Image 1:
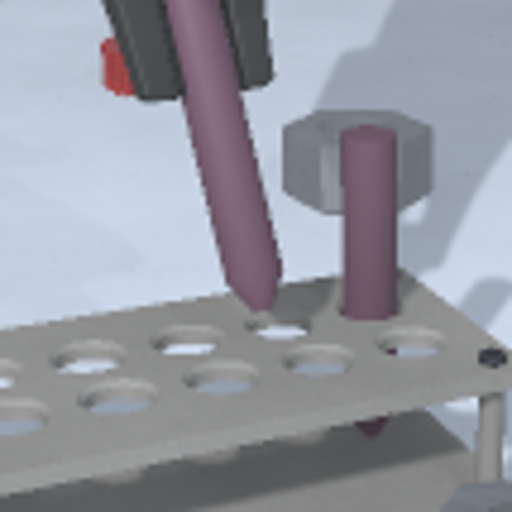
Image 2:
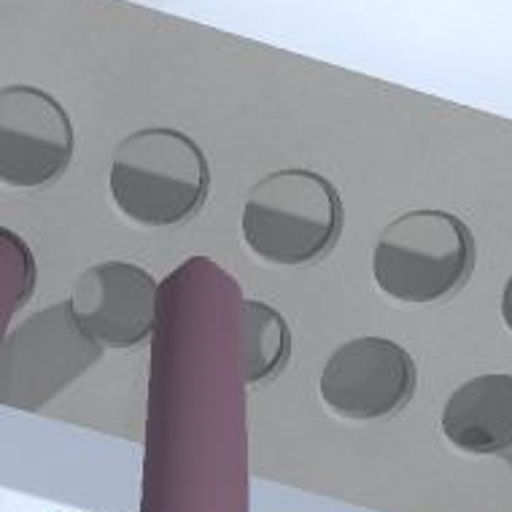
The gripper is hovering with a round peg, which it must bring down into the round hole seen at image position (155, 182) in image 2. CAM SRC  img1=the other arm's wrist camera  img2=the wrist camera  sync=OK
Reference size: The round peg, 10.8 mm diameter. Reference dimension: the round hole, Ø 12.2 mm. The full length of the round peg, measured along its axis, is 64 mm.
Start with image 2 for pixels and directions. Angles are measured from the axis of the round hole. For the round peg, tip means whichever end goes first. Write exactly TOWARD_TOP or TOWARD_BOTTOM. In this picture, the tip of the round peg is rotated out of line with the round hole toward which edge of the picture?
TOWARD_TOP
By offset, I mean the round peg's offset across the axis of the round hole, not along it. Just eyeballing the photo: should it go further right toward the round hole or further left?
It should go further left.
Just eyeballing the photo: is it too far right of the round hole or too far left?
It's too far right.
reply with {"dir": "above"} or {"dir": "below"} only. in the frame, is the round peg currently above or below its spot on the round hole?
{"dir": "below"}
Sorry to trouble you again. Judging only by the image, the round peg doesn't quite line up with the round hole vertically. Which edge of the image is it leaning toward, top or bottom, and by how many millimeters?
Bottom, 9.1 mm
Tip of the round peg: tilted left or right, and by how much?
Right by 3°
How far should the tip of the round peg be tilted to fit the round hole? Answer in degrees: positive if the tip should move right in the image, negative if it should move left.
-3°
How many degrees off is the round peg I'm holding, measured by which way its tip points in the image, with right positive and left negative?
3°
